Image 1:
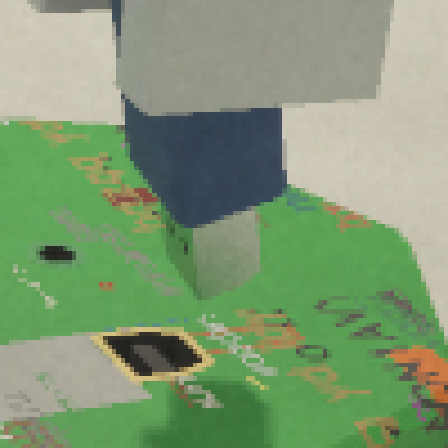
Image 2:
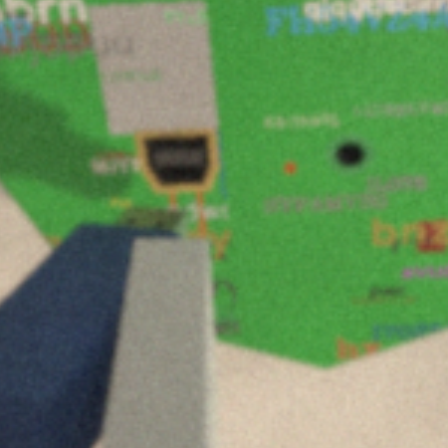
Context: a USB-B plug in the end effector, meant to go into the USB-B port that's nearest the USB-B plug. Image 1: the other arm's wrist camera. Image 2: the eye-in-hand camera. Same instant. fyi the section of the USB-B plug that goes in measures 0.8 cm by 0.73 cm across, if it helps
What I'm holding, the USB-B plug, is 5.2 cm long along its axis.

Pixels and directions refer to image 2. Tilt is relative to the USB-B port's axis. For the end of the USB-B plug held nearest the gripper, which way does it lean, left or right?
left

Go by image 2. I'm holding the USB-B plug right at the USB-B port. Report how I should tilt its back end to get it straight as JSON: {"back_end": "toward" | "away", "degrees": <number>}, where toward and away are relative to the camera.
{"back_end": "away", "degrees": 14.6}

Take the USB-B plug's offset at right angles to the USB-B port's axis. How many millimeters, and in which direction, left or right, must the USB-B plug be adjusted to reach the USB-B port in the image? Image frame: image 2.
1.2 mm, right

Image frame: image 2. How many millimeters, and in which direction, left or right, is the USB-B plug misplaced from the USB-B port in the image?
1.2 mm, left

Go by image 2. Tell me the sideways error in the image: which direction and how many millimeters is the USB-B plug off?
Left, 1.2 mm

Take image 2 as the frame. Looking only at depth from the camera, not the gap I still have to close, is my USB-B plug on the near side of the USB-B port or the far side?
It's on the far side.

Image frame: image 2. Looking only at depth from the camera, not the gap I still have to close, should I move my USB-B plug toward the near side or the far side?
Toward the near side.

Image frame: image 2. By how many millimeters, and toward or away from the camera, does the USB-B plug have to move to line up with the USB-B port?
4.9 mm toward the camera.
